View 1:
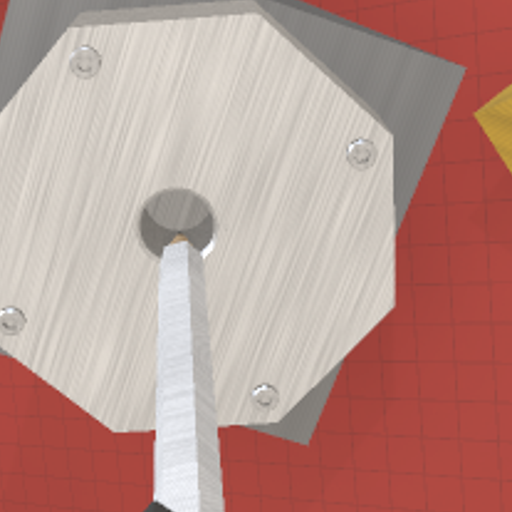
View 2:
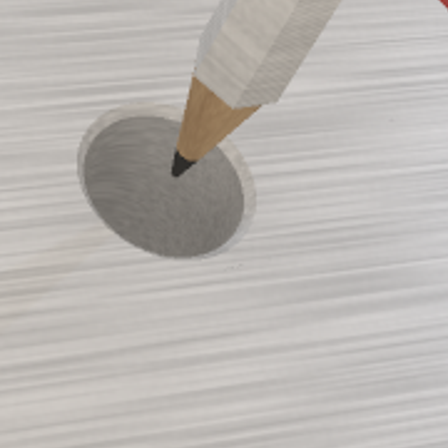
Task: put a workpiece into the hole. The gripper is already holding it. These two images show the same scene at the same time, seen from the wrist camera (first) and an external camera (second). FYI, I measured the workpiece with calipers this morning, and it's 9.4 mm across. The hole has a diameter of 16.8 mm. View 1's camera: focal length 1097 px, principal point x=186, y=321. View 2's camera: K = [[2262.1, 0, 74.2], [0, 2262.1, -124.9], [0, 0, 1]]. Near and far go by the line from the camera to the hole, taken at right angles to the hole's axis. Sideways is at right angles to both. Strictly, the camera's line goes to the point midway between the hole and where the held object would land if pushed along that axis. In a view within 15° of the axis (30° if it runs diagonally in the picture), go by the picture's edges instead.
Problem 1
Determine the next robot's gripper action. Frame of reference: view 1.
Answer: It's lined up and straight, so slide it straight in.
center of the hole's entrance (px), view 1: x=176, y=228
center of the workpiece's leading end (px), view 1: x=180, y=234
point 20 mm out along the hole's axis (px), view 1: x=175, y=257
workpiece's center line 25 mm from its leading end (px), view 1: x=181, y=273
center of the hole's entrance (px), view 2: x=167, y=179
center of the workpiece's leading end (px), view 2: x=175, y=173
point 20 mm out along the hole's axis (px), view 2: x=235, y=57
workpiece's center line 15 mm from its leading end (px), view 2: x=228, y=85
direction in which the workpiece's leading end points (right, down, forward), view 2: [-0.30, 0.64, 0.71]
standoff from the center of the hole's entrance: 2.5 mm
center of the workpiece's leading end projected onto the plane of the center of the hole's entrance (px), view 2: x=167, y=187
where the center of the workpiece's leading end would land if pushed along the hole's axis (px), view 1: x=180, y=230
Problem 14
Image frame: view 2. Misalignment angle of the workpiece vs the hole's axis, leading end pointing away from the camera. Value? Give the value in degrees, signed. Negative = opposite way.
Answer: +1
